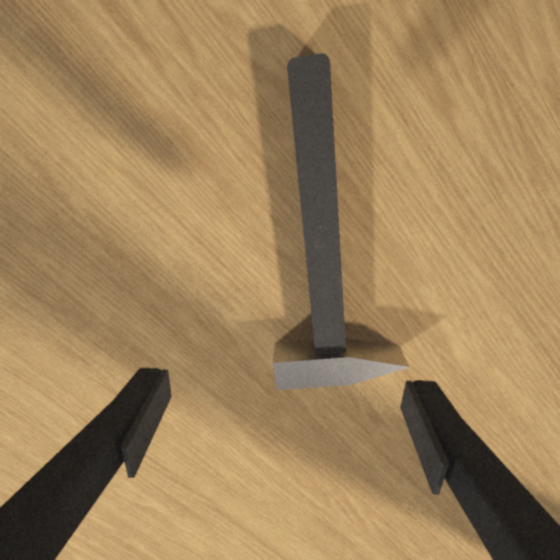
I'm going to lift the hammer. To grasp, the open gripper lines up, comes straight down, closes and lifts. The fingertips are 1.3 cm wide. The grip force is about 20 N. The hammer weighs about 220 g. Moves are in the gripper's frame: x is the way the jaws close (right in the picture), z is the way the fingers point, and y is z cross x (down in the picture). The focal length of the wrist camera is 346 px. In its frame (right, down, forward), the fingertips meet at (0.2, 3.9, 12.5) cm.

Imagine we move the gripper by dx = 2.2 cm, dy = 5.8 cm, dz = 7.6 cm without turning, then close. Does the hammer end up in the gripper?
No.

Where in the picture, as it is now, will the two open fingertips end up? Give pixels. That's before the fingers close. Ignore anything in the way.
(254, 376) and (388, 382)

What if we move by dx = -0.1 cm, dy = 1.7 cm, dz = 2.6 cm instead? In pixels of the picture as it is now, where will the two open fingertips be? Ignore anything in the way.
(192, 374) and (378, 382)

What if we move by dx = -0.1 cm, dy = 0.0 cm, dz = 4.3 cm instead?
(199, 321) and (375, 329)
